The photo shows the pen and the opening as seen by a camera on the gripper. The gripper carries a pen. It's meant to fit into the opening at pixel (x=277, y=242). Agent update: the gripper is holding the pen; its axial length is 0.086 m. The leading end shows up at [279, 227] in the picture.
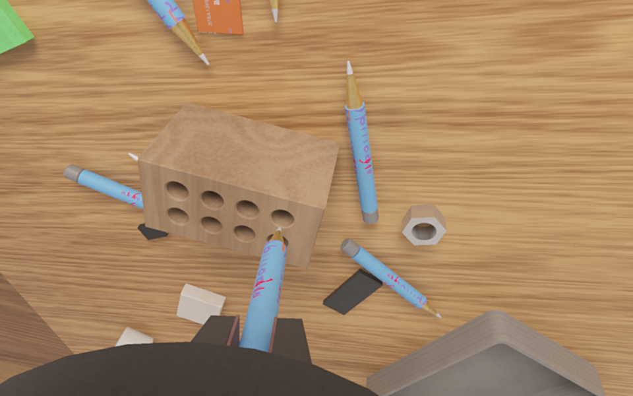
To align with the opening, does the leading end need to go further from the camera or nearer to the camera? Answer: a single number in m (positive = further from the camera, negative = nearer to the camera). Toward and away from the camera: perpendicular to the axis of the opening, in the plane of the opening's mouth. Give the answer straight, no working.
0.0110
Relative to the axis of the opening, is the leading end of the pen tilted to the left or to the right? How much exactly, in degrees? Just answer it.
left, 3°
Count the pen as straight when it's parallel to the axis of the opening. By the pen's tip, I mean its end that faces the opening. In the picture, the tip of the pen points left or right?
left
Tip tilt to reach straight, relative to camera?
21° toward the camera.
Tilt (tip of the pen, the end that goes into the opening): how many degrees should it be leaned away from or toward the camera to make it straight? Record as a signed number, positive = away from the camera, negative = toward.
-21°
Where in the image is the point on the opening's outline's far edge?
[275, 249]
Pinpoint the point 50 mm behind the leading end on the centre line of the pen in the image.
[265, 299]
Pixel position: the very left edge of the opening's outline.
[267, 239]
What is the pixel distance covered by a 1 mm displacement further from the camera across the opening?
1.6
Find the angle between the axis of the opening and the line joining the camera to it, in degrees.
49°
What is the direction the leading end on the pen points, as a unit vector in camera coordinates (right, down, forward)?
[-0.01, -0.35, 0.94]
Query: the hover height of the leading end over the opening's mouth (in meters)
0.0016 m
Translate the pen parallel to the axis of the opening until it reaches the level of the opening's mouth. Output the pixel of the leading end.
[280, 225]
